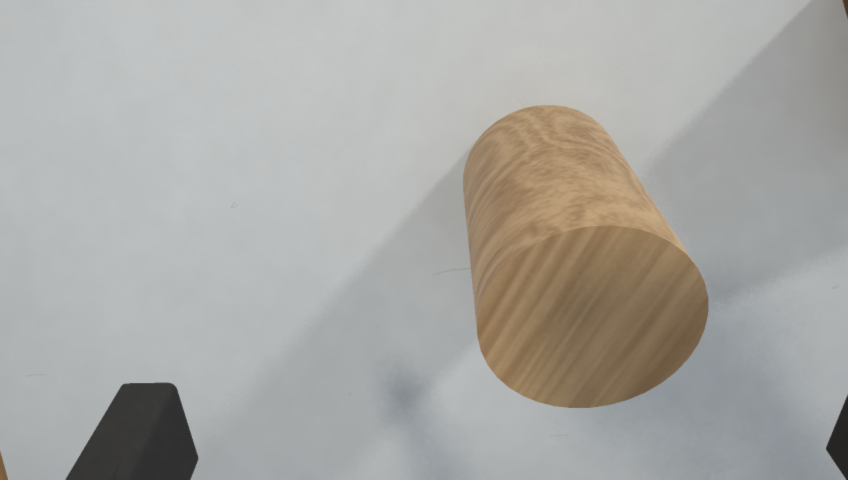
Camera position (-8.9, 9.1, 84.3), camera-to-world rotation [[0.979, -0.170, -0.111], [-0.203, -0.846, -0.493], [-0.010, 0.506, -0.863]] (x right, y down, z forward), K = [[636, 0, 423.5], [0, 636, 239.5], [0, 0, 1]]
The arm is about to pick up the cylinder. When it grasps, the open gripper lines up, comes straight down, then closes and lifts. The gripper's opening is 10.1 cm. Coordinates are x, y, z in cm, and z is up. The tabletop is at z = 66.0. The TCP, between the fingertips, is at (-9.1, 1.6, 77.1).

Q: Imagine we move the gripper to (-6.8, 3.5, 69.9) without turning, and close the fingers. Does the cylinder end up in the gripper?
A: No
